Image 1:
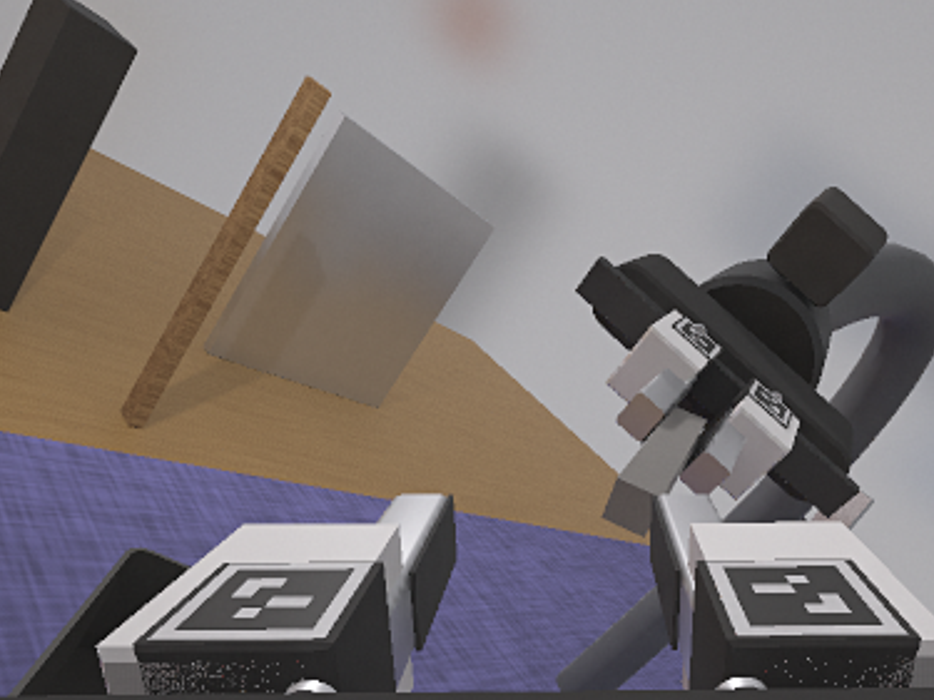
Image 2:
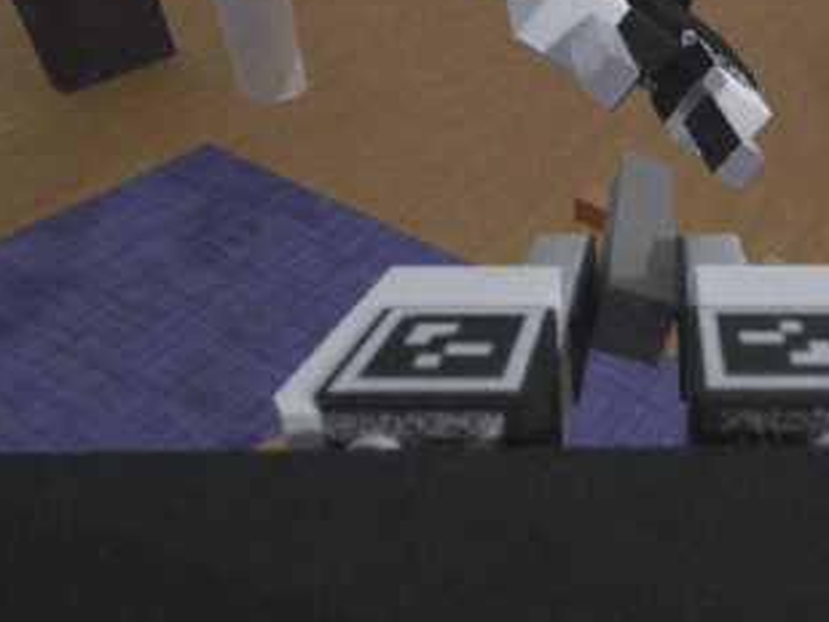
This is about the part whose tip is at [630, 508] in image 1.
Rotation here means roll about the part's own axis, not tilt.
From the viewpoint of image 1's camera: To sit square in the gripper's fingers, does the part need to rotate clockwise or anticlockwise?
Clockwise
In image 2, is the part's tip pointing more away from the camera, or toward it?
Away
